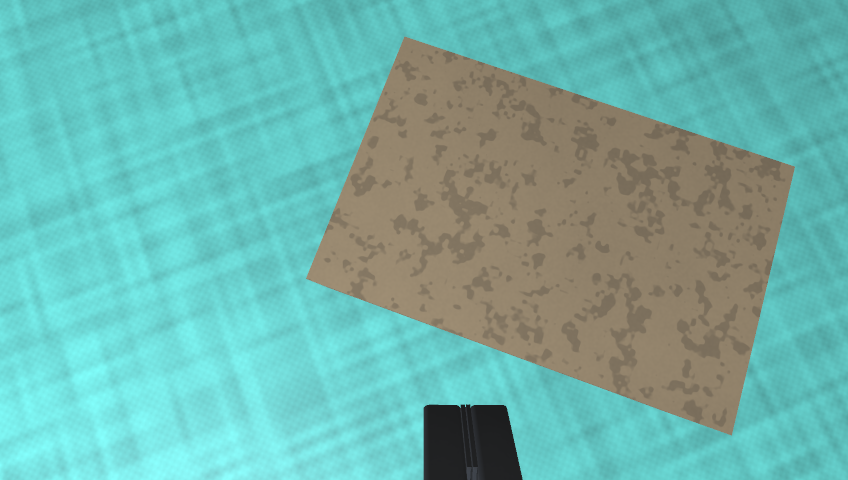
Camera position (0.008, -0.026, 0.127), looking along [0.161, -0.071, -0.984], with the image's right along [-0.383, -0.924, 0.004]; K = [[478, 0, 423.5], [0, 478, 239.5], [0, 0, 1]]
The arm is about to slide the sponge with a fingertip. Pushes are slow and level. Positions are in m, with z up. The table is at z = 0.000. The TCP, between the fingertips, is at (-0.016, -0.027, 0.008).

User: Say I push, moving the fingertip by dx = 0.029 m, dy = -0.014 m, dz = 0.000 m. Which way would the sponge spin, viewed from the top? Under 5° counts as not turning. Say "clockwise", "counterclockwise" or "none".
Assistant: clockwise

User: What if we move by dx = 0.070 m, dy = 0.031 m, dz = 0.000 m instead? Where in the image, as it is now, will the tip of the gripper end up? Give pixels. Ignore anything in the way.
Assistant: (242, 203)
